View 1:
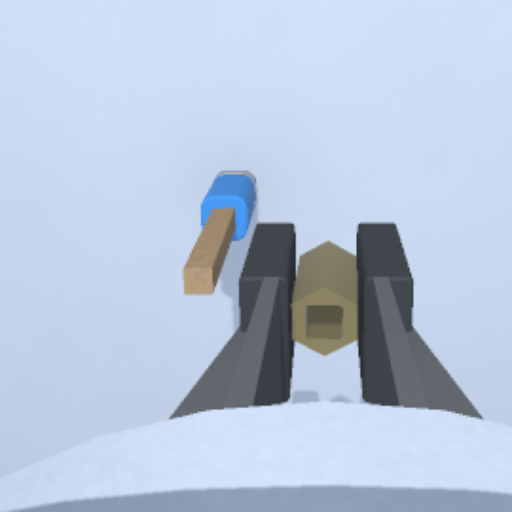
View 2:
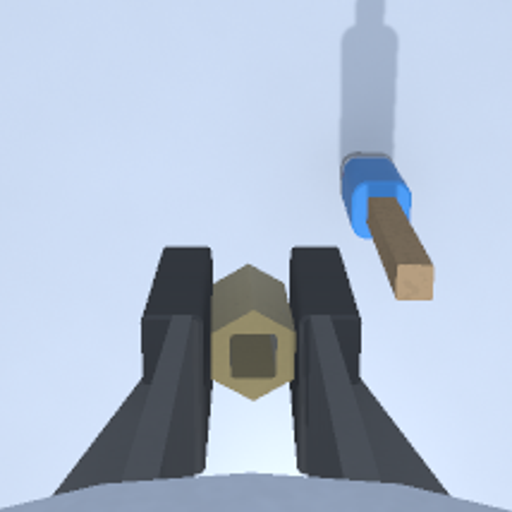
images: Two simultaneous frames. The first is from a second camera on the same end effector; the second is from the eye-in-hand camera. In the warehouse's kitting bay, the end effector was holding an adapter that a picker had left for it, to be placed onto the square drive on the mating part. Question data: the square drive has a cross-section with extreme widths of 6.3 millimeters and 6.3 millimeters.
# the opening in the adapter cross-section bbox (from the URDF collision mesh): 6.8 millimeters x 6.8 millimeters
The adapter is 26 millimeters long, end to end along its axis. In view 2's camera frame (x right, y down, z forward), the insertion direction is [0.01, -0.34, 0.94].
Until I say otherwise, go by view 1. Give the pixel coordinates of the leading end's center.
(328, 270)

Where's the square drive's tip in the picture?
(198, 281)

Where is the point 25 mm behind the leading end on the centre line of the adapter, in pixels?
(324, 319)

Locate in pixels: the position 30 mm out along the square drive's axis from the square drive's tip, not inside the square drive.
(174, 338)

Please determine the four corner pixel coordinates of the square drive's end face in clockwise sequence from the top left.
(182, 267), (212, 267), (213, 295), (184, 295)

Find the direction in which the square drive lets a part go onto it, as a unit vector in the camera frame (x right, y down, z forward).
[-0.01, -0.34, 0.94]

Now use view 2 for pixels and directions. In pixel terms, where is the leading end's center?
(248, 302)

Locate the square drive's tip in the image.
(414, 282)

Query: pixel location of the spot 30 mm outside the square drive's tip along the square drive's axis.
(445, 348)

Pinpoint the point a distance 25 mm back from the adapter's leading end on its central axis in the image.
(253, 353)

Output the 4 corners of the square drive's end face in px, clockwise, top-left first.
(397, 264), (434, 265), (432, 300), (395, 300)

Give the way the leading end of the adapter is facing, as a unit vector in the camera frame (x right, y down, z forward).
[-0.03, -0.31, 0.95]

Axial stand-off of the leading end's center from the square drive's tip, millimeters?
2.0 mm

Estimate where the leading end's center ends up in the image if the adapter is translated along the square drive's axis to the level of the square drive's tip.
(248, 299)

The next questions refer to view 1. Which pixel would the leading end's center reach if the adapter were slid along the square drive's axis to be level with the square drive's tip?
(328, 267)

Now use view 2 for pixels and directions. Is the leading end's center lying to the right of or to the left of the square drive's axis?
Left

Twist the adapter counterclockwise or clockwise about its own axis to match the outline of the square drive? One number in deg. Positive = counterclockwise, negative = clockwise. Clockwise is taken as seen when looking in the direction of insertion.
0

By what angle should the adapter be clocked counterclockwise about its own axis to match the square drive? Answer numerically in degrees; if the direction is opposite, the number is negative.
0

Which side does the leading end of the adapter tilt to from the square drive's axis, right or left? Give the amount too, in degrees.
Left, 3 deg

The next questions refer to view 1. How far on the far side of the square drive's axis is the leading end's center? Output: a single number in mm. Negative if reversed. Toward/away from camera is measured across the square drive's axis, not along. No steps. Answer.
-8.7

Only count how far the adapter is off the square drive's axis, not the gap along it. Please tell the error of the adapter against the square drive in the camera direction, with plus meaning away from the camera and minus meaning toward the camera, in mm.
-8.7 mm
